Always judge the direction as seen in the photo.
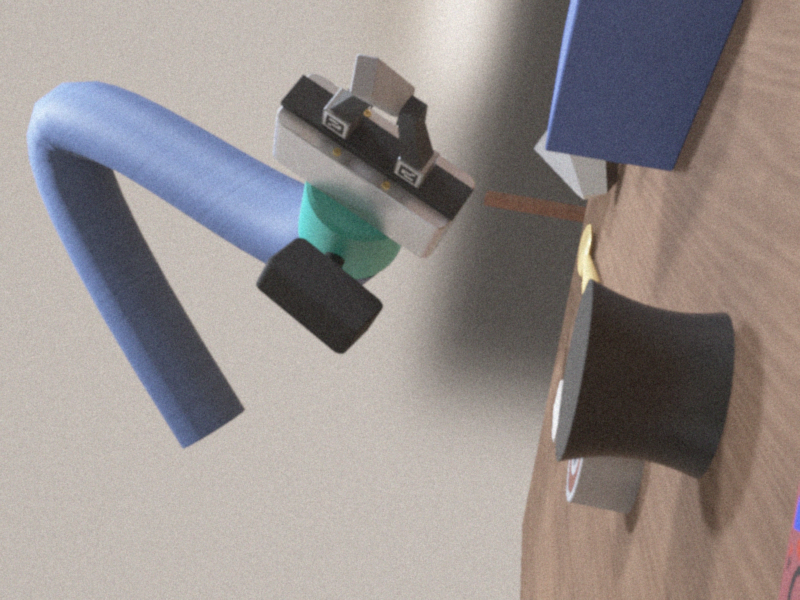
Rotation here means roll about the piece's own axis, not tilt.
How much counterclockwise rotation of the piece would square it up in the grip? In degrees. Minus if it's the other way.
-23
